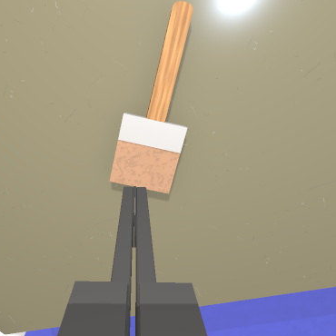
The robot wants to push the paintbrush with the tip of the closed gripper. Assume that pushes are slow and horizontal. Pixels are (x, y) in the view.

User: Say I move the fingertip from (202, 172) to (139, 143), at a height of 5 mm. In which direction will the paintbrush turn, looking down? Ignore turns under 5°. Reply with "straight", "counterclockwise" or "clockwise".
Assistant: clockwise
